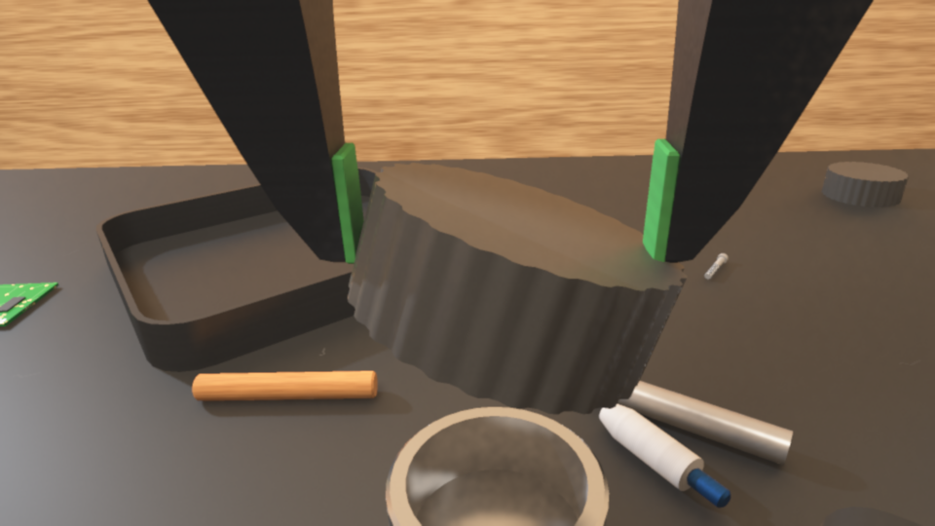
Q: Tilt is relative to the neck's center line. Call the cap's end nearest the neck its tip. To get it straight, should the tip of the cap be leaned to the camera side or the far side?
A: Lean it 6° to the far side.

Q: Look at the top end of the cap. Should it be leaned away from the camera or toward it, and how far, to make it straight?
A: Toward the camera, 6 degrees

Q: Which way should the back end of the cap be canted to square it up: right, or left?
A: It should be canted left.
